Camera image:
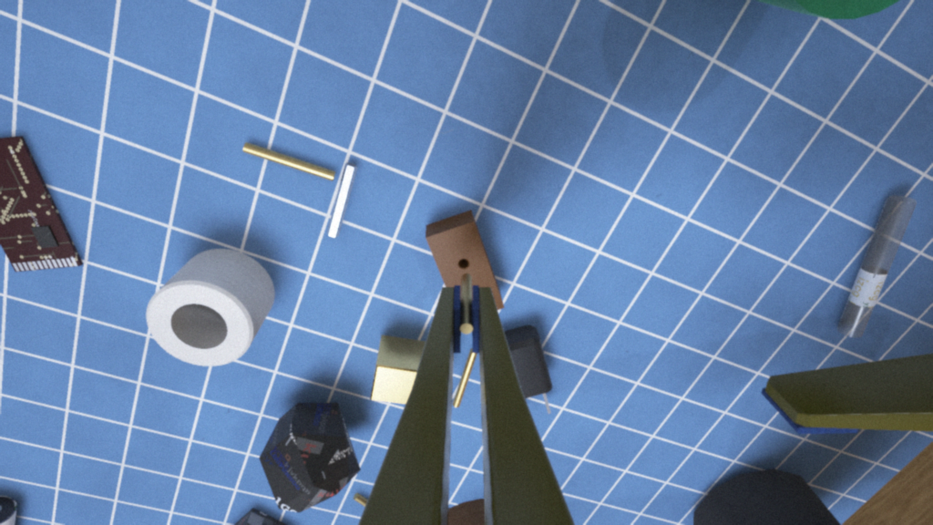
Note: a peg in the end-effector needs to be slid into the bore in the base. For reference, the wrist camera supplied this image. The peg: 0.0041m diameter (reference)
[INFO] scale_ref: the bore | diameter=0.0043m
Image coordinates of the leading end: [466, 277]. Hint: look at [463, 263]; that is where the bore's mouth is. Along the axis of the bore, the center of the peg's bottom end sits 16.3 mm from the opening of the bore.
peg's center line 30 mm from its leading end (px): [466, 320]
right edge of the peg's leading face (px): [471, 277]
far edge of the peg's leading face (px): [467, 282]
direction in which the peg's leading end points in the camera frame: [0.00, -0.44, 0.90]
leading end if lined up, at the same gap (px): [466, 282]
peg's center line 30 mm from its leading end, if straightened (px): [472, 319]
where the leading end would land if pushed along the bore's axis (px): [463, 259]

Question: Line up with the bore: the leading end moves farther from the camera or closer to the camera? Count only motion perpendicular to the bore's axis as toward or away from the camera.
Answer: farther

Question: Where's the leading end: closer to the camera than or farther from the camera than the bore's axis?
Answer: closer

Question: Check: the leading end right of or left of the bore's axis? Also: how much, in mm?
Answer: 0 mm

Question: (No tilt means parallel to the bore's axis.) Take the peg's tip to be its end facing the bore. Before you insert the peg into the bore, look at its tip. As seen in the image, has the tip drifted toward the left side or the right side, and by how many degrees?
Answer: The right side, 4 degrees

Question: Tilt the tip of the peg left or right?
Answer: Left
